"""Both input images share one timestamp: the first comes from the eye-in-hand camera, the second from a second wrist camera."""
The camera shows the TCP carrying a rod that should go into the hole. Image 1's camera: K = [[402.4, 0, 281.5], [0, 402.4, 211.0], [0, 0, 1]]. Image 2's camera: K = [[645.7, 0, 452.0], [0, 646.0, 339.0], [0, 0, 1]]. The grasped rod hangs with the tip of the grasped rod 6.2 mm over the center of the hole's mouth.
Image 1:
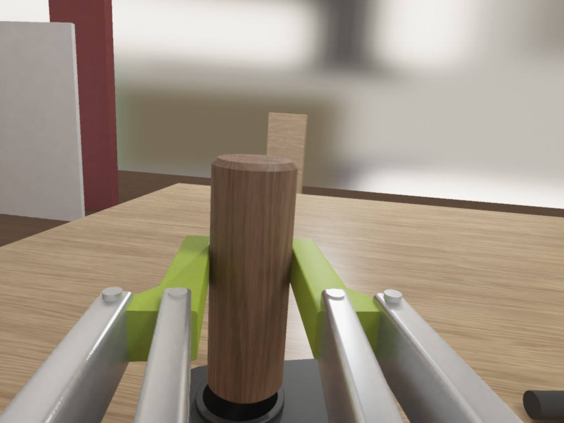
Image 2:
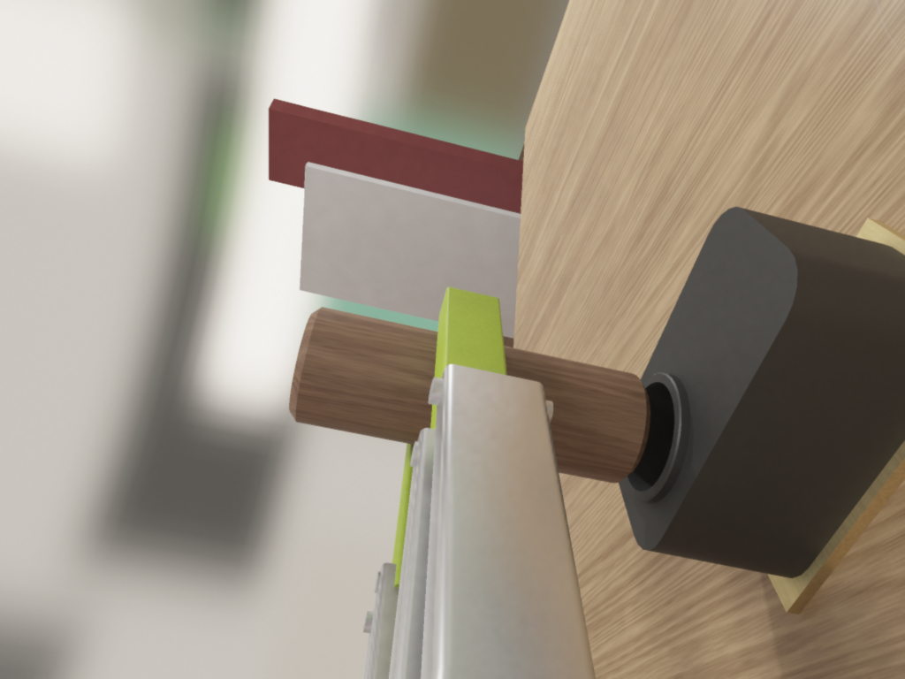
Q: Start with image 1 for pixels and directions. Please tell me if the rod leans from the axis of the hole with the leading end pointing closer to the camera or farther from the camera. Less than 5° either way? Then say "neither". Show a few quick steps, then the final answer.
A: Leading end at (245,380)
50 mm back along its center line: (250,258)
If it were straight, that would be at (250,258)
The difference has a component of 0.8 px closer to the camera
At about 0.98 px/mm, that's 0.8 / 0.98 = 0.8 mm
Its rear end leans asin(0.8 / 50) = 1° that way, so its leading end points farther from the camera
Answer: neither

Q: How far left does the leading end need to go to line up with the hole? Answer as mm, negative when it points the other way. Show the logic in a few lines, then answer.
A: Leading end at (245,380), hole at (240,393)
Gap along the axis ≈ 6.2 mm
Pushed straight in, it lands at (244,394)
Its miss has a component of 4.0 px right
Scale that way ≈ 2.58 px/mm
Offset = 4.0 / 2.58 = 1.6 mm
Answer: 1.6

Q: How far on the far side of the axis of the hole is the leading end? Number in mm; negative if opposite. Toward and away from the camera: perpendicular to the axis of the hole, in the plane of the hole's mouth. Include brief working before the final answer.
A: Image 1: leading end at (245,380), hole at (240,393)
Image 2: leading end at (628,429), hole at (647,435)
Let g be the gap along the axis, d the offset away from image 1's camera, and s the offset to the right in image 1
s ≈ 1.5 mm
In image 1 it looks 4.5 mm out along the axis: 0.79 g + 0.61 d = 4.5
In image 2 it looks -0.7 mm across the axis (down is positive): -0.66 d - 0.75 s = -0.7
Solving: g = 6.2 mm, d = -0.6 mm
Answer: -0.6
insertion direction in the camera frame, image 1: [-0.06, 0.97, 0.23]
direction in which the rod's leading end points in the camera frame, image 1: [-0.06, 0.97, 0.24]
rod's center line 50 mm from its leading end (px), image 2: (441,391)
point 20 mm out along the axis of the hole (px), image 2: (575,420)
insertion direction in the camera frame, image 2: [0.97, 0.22, 0.10]
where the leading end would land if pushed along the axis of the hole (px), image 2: (650,433)

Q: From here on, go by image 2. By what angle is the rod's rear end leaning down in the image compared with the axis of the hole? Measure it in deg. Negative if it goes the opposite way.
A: 1
